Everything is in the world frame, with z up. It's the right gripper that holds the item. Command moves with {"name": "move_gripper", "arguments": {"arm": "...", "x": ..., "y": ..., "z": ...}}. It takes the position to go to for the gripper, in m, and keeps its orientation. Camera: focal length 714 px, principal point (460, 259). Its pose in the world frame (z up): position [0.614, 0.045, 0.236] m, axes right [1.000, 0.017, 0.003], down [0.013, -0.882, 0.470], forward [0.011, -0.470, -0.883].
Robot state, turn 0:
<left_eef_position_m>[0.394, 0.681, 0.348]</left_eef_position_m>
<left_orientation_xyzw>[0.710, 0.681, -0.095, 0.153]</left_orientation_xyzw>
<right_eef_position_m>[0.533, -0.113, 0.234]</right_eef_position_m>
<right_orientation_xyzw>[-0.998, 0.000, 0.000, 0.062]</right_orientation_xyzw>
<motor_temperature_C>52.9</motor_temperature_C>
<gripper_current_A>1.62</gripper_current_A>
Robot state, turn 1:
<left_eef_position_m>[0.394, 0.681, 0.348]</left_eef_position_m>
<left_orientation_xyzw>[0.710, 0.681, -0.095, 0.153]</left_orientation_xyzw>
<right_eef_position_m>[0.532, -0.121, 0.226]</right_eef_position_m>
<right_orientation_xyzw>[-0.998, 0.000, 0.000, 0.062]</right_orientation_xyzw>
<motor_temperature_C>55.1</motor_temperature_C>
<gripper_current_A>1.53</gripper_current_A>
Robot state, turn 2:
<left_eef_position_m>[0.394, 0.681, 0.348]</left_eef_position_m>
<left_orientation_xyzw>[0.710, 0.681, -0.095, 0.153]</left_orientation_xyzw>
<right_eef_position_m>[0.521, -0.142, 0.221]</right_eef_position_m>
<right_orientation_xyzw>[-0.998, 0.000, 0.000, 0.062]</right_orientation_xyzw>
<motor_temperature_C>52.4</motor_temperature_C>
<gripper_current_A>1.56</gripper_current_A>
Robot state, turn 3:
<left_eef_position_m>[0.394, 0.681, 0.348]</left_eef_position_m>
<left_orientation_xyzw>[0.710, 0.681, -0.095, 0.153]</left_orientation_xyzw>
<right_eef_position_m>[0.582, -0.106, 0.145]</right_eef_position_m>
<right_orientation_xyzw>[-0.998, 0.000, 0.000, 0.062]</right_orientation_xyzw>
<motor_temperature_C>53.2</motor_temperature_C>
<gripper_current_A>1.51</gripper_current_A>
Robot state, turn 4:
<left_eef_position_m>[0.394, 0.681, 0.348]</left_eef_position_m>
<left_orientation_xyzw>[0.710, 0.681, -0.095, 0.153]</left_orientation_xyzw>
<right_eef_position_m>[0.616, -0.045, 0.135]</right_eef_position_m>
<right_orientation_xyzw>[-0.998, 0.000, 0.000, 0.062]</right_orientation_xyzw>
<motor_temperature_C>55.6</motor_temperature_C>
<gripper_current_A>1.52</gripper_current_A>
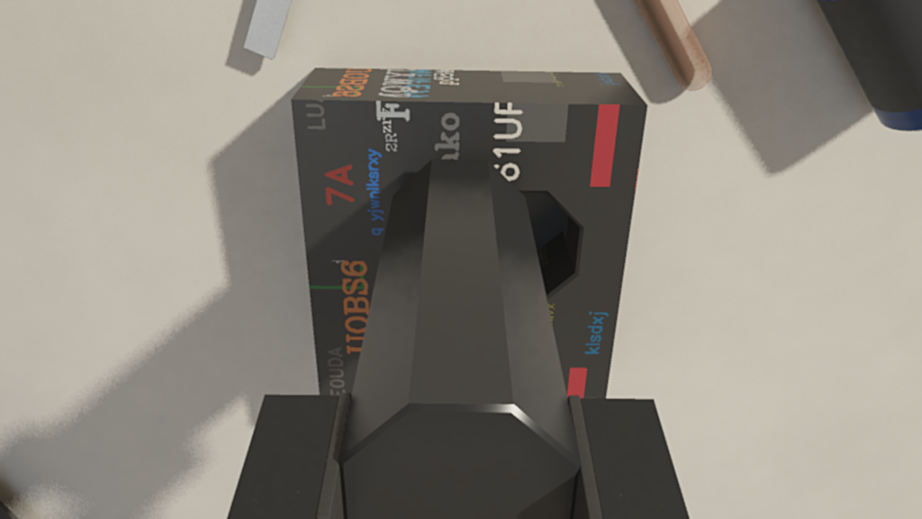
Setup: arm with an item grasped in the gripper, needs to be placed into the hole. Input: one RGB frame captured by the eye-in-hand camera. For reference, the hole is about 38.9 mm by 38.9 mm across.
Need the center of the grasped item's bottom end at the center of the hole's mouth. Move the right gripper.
{"name": "move_gripper", "arguments": {"arm": "right", "x": 0.634, "y": -0.059, "z": 0.128}}

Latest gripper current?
1.52 A
